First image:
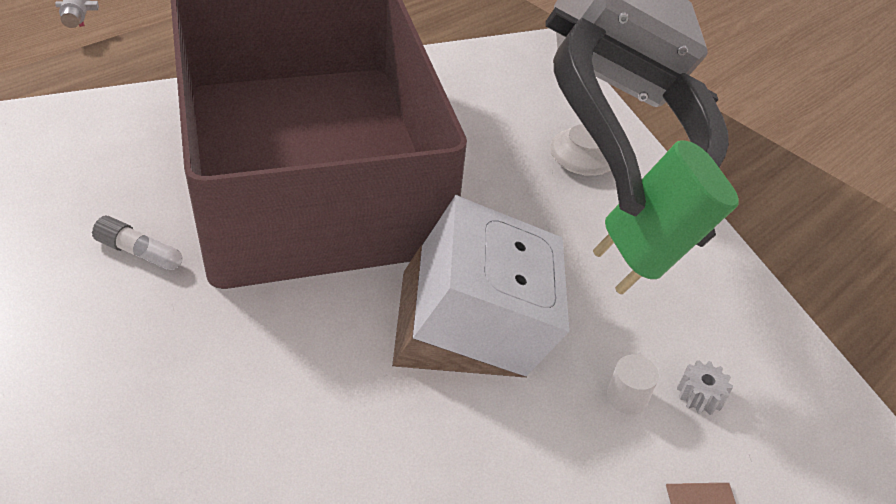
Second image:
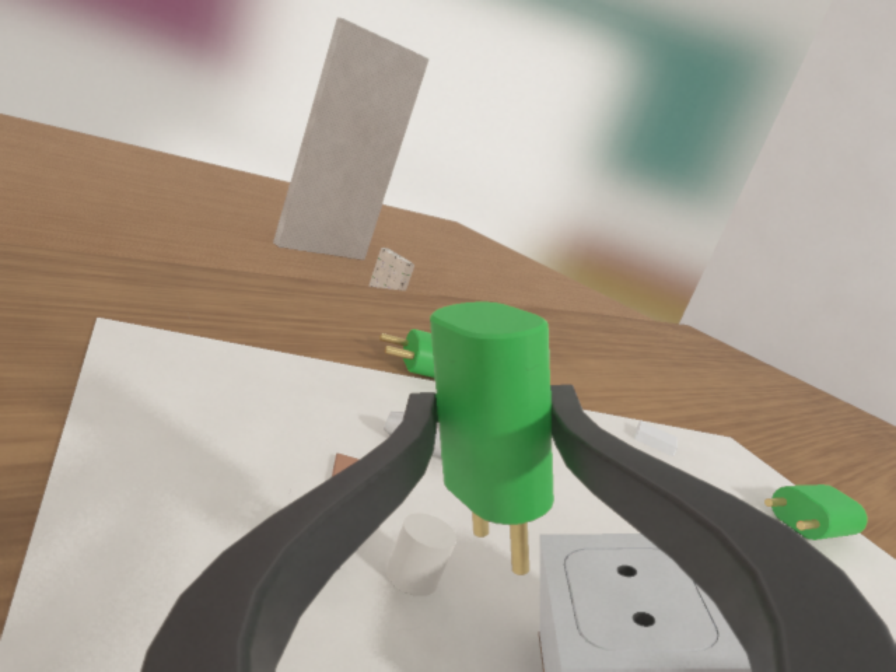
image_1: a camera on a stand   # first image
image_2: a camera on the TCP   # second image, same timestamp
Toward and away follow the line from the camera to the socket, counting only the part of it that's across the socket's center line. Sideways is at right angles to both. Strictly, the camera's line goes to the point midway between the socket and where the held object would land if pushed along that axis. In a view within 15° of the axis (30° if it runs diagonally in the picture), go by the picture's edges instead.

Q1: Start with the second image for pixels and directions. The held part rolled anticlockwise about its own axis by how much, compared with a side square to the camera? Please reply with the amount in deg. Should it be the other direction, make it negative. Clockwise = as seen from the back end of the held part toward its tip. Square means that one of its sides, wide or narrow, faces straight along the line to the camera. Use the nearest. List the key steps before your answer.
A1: Across its tip, its midline runs from [493, 554] to [507, 549]
Square to the camera, that would run from [491, 552] to [508, 551]
So it's rolled about 29° anticlockwise
Answer: 29
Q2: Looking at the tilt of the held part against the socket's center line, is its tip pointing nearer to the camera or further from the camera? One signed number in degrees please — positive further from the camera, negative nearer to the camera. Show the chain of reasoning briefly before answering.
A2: If it were straight, the held part would be seen about 56° from end-on
It's seen about 56° from end-on
Its back end leans 56 - 56 = 0°
Answer: 0
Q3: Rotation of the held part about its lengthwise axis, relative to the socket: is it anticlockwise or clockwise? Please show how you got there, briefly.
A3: Across its tip, its midline runs from [493, 554] to [507, 549]
Matched to the socket, that would run from [491, 552] to [508, 551]
So it's rolled about 29° anticlockwise
Answer: anticlockwise
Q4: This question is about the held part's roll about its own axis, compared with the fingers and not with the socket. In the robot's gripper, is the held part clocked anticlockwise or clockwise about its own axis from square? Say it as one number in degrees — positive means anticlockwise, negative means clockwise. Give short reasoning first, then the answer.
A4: Across its tip, its midline runs from [493, 554] to [507, 549]
Square in the fingers, that would run from [491, 552] to [508, 551]
So it's rolled about 29° anticlockwise
Answer: 29
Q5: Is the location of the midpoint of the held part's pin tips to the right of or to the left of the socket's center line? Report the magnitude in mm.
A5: 33.5 mm left
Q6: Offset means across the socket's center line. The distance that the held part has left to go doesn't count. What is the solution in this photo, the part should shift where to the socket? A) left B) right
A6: B
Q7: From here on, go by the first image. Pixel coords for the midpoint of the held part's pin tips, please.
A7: [607, 272]
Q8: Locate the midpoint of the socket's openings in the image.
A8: [520, 262]
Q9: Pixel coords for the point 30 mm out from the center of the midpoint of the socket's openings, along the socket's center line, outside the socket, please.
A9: [559, 215]
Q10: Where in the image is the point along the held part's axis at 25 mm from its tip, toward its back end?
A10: [645, 234]
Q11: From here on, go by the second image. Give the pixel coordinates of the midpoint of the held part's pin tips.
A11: [500, 551]
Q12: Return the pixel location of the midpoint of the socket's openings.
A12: [634, 593]
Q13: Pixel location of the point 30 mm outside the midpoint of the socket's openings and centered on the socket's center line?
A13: [639, 486]
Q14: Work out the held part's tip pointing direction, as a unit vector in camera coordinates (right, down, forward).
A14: [0.07, 0.96, 0.27]
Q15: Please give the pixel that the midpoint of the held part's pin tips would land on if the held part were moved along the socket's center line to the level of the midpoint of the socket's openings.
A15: [500, 594]
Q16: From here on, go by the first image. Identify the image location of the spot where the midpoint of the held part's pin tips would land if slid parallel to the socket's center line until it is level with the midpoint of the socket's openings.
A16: [590, 289]
